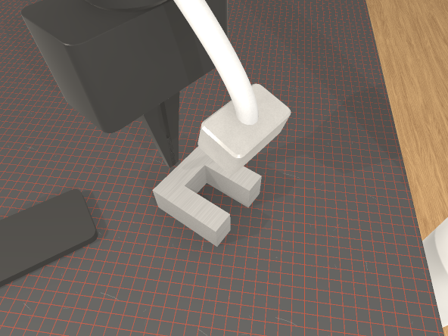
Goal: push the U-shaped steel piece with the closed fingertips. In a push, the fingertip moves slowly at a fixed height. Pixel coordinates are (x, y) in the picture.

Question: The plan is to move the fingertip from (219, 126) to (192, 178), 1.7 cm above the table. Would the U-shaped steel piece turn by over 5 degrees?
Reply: Yes

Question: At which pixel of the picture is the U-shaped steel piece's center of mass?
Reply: (205, 189)
